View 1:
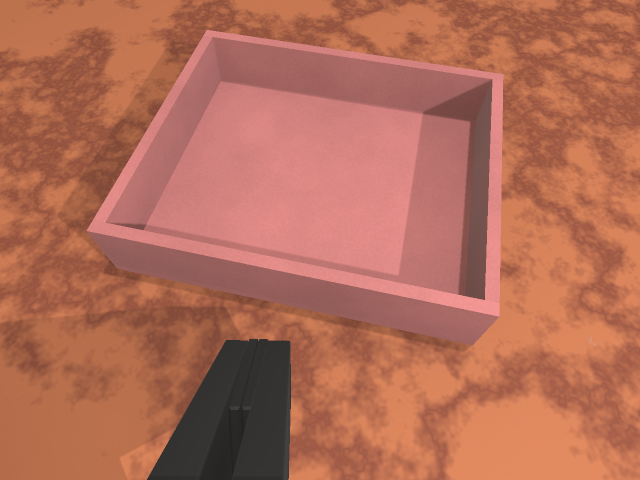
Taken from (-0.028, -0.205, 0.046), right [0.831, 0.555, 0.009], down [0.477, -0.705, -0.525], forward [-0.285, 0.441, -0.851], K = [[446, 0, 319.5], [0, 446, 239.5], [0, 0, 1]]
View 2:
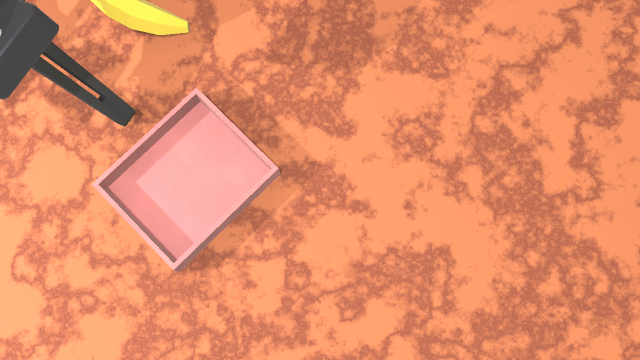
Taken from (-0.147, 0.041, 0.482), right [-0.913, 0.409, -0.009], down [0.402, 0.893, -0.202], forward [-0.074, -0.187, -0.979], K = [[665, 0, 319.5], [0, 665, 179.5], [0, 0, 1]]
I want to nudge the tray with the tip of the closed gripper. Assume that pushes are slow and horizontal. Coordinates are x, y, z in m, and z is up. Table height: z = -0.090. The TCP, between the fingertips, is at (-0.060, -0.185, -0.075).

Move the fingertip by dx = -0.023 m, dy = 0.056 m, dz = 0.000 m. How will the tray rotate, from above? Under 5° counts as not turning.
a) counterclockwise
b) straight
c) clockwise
b

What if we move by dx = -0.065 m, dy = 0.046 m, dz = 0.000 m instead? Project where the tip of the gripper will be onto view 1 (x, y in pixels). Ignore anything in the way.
(195, 159)

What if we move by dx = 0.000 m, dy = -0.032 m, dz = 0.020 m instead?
(152, 470)

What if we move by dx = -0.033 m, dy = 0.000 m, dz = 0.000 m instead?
(170, 304)
